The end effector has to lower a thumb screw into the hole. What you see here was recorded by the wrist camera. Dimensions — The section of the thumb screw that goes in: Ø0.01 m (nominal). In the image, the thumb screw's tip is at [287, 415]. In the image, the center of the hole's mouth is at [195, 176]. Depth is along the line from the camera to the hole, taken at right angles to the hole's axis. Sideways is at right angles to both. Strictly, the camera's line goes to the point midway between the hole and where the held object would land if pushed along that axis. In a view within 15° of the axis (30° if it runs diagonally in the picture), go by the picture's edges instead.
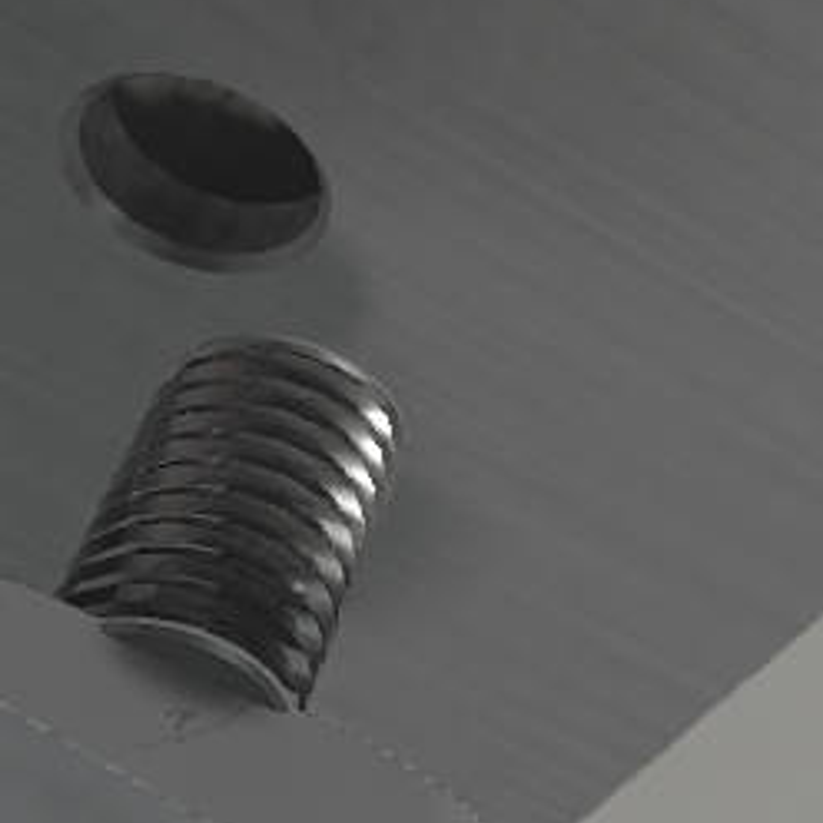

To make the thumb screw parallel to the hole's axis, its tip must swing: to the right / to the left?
Right

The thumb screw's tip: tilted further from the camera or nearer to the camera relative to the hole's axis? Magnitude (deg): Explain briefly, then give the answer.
If it were straight, the thumb screw would be seen about 50° from end-on
It's seen about 47° from end-on
Its back end leans 50 - 47 = 3° nearer to the camera, so its tip points further from the camera
=> 3° further
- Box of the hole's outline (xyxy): [72, 84, 315, 263]
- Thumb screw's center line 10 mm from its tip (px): [210, 589]

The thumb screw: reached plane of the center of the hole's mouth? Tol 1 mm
No
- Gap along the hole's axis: 11.6 mm
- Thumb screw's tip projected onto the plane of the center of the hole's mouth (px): [380, 235]
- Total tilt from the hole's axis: 4°
